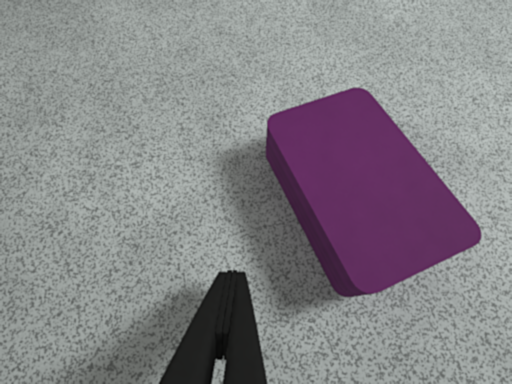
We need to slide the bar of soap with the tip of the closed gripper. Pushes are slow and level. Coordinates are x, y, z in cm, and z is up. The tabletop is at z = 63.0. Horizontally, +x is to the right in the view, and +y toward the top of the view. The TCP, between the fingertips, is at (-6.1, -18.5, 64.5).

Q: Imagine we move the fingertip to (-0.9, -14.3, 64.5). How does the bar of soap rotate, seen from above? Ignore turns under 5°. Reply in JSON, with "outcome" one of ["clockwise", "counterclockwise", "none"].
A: {"outcome": "none"}
